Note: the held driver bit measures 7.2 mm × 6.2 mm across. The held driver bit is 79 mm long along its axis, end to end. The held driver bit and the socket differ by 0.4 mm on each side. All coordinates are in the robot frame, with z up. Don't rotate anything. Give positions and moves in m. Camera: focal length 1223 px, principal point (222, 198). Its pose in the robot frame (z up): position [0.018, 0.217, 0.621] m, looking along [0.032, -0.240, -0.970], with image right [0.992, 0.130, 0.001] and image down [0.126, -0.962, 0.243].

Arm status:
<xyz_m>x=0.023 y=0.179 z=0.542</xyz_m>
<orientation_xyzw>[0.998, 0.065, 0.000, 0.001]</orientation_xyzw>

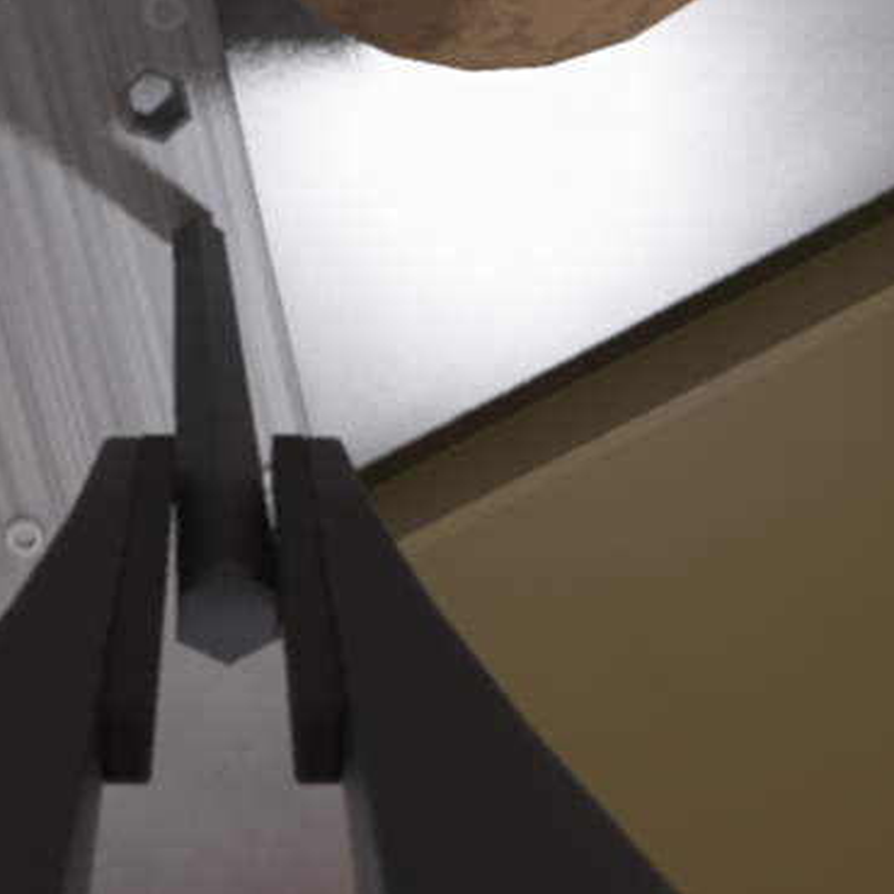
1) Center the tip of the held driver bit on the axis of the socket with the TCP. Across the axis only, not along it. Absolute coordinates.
x=0.016 y=0.194 z=0.542
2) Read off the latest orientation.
[0.998, 0.065, 0.000, 0.001]
